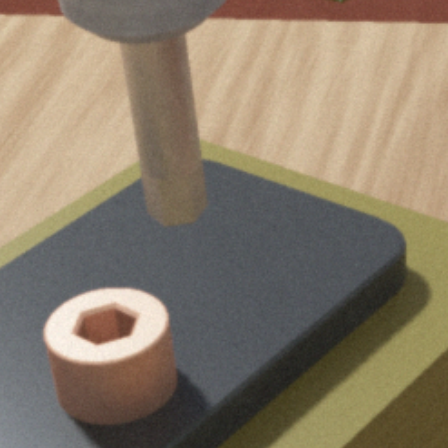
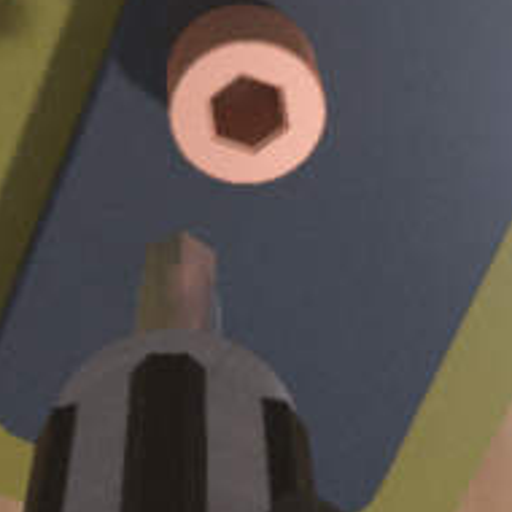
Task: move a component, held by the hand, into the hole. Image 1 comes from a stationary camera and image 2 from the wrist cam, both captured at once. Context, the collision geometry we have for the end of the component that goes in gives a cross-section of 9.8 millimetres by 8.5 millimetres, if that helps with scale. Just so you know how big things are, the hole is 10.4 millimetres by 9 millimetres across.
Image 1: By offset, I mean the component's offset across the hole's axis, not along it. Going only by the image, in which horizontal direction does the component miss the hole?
Rightward
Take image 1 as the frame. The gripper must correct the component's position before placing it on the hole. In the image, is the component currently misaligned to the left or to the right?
To the right
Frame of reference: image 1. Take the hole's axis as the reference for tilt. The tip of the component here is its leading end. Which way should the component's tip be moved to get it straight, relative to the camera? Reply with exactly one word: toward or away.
toward
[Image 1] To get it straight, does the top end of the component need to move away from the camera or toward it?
Away
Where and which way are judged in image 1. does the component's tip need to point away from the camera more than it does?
no
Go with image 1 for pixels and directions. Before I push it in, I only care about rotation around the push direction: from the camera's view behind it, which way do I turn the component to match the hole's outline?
Counterclockwise
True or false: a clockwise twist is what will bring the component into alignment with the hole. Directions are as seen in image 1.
False
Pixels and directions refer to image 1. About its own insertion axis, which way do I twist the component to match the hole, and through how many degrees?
Counterclockwise, through 14 degrees.
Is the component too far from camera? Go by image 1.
Yes
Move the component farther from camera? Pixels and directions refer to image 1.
No
